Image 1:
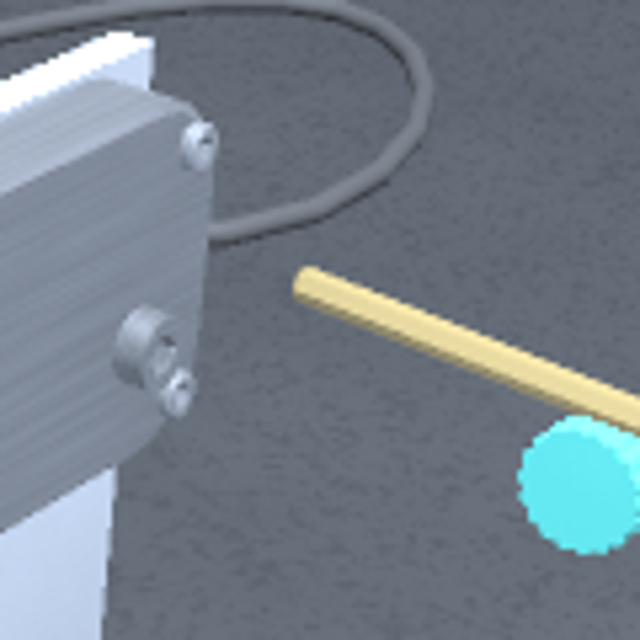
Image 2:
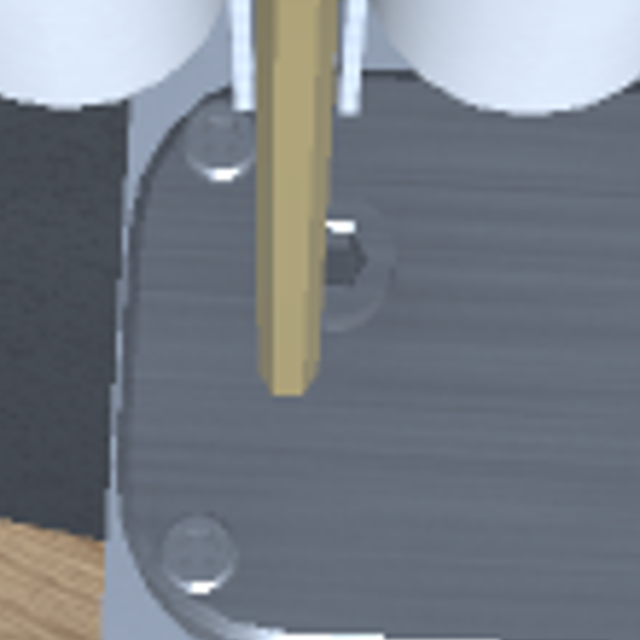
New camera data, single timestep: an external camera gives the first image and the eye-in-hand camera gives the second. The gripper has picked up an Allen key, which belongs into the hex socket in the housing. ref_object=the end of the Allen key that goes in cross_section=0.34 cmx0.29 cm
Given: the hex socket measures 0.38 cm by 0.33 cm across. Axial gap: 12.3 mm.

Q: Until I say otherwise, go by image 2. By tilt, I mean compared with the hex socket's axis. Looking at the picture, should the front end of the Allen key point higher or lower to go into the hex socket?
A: higher

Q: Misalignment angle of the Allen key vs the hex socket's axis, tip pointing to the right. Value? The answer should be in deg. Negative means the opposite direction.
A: 0

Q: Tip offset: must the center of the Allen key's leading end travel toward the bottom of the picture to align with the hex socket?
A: no

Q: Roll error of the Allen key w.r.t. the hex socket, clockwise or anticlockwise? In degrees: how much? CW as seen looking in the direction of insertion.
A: anticlockwise, 2°

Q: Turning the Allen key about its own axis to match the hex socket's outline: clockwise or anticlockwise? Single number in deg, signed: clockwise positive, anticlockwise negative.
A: 2

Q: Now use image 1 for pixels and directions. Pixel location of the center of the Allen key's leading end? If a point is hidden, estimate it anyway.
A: (300, 282)

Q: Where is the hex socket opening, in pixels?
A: (164, 354)

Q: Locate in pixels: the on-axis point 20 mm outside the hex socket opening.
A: (348, 416)

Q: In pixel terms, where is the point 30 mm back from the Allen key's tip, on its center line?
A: (587, 398)

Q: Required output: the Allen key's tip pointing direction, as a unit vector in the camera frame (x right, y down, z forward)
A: [-0.83, -0.34, 0.43]

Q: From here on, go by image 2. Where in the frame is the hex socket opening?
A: (333, 254)

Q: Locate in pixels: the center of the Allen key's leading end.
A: (287, 371)

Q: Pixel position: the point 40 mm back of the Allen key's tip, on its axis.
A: (295, 68)

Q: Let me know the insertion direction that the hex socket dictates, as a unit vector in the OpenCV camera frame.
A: [0.01, 0.03, 1.00]

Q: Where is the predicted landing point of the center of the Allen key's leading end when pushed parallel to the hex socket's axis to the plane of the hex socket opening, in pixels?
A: (287, 421)

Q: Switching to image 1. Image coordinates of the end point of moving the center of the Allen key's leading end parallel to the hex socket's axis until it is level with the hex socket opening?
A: (186, 246)
